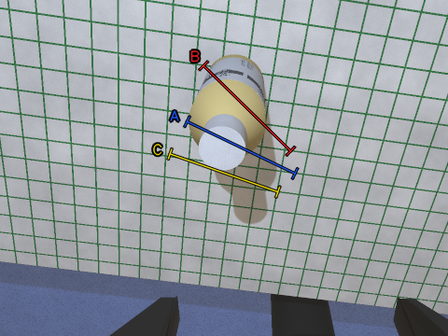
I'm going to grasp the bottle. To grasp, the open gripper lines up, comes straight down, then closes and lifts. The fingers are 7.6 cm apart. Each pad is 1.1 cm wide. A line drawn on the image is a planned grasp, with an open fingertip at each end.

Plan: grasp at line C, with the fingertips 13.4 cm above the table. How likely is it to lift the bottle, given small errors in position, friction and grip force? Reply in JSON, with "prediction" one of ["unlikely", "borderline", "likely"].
{"prediction": "unlikely"}
